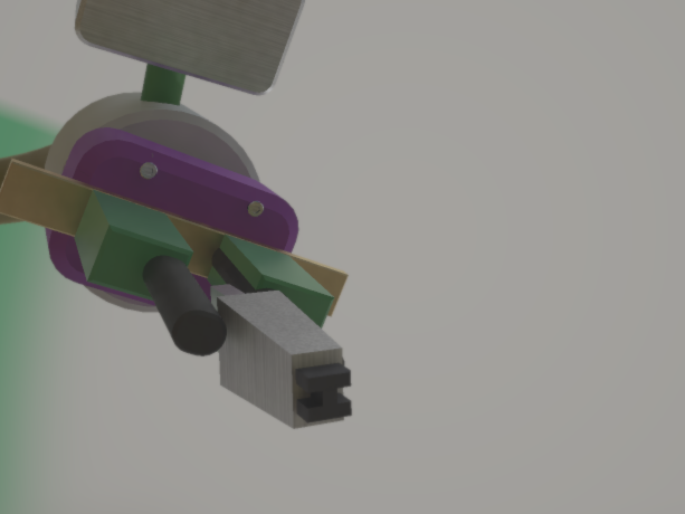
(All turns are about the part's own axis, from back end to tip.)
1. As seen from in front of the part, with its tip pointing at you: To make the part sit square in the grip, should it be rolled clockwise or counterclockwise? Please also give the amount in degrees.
Clockwise, 22°

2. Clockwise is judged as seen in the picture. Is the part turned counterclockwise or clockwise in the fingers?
Counterclockwise

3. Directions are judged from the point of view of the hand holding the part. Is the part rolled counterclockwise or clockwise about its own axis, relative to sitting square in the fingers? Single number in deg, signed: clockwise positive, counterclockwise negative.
22

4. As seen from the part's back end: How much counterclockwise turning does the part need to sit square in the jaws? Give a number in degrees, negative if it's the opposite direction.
22
